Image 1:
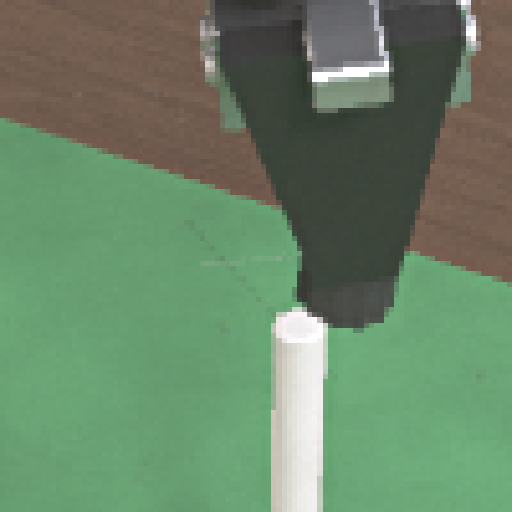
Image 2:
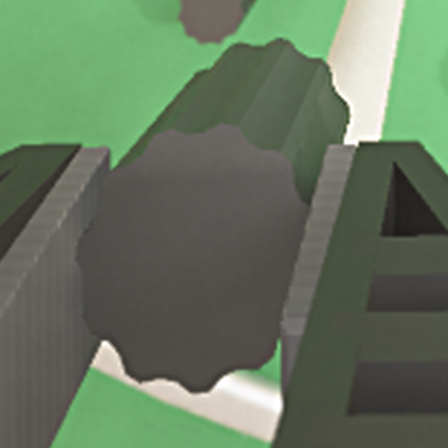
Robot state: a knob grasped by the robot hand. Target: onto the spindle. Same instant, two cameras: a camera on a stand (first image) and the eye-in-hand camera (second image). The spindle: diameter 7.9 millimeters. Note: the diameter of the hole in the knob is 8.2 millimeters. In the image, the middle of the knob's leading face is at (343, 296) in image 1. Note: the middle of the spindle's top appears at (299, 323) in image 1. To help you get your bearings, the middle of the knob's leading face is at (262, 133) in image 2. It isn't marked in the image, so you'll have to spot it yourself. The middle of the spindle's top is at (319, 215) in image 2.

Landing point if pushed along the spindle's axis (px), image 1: (343, 301)
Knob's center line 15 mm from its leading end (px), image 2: (219, 214)
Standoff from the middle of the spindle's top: 1 mm

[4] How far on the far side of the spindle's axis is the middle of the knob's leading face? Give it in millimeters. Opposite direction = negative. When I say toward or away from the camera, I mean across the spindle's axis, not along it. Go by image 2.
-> -5

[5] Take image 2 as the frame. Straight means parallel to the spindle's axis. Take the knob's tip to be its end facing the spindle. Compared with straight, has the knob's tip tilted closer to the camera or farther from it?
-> Farther from the camera.

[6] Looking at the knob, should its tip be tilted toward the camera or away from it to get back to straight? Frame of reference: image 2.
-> toward
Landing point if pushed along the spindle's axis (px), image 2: (264, 127)

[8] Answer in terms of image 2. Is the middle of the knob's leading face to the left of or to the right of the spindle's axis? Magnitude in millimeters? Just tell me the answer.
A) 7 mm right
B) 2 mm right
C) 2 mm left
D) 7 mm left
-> D
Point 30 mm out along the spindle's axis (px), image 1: (302, 169)

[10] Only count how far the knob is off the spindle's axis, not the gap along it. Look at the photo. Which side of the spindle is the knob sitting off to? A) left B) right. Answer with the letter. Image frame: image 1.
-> B

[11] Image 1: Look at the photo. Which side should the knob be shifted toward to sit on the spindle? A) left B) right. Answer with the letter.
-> A
